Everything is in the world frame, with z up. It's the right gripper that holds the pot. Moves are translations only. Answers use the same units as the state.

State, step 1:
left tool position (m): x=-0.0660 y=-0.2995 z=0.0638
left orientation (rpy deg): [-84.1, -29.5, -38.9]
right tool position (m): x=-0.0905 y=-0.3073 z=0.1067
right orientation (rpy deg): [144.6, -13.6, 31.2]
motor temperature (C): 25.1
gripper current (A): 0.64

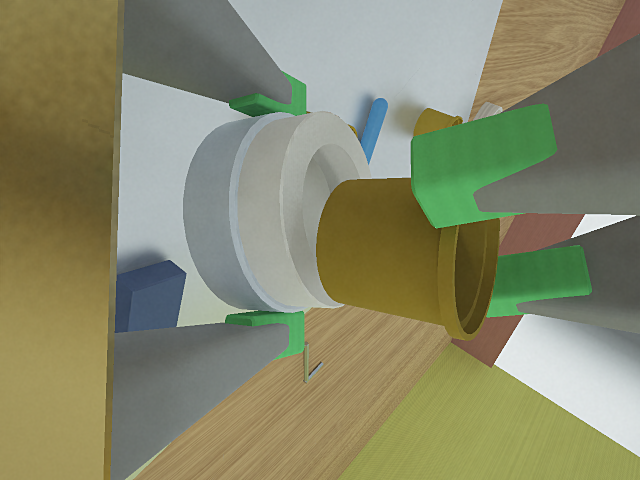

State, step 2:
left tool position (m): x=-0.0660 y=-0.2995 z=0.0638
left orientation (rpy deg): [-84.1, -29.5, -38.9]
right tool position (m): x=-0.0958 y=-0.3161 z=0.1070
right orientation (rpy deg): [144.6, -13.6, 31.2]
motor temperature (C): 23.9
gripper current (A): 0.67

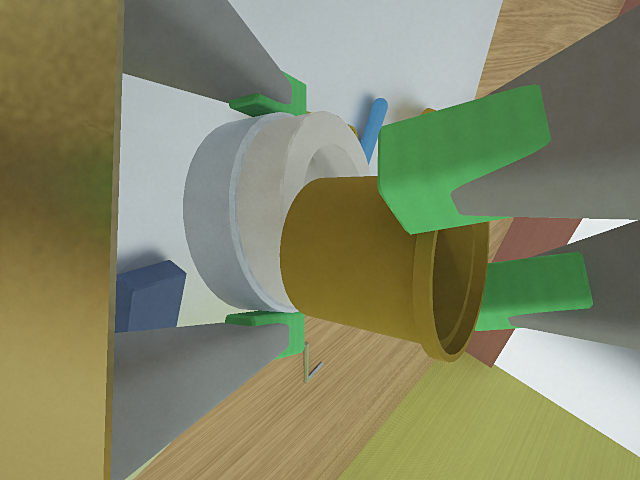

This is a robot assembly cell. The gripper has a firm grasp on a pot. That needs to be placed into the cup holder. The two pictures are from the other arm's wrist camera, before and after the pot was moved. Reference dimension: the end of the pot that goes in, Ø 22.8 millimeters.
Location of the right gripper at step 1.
x=-0.0905 y=-0.3073 z=0.1067

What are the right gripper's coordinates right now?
x=-0.0958 y=-0.3161 z=0.1070
